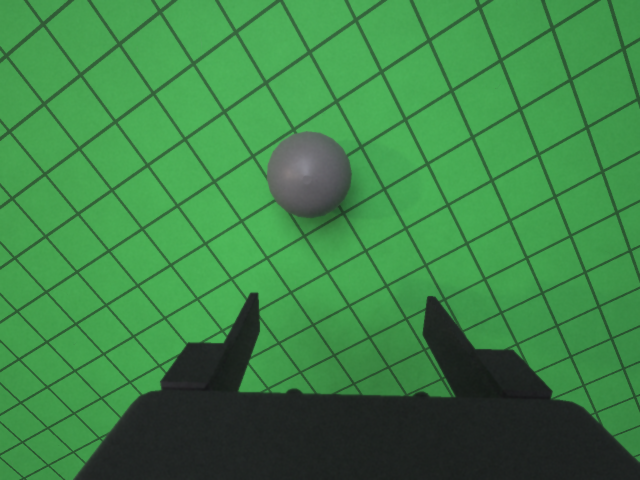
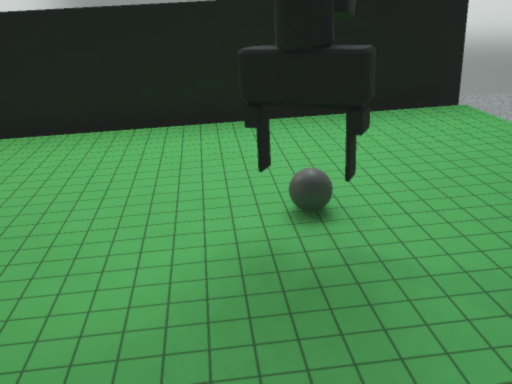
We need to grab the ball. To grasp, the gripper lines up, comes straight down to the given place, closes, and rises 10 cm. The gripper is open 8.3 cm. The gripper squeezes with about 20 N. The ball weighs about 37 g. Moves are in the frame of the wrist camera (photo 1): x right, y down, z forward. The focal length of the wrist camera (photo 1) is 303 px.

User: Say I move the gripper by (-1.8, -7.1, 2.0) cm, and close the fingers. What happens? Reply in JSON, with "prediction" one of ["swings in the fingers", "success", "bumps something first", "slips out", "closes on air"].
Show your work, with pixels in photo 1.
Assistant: Open fingertips: (234, 179) and (379, 181)
Their height above the table: 2.8 cm
Way in: clear.
The fingers overlap it by 2.1 cm from their tips.
Width at the pads: 4.7 cm
Once gripped, the pads press on it about 10° from head-on.
Weight: about 37 g
Center of mass: (309, 176), 0.2 cm horizontally from the middle of where it's gripped
The pads can hold that.
Answer: {"prediction": "success"}
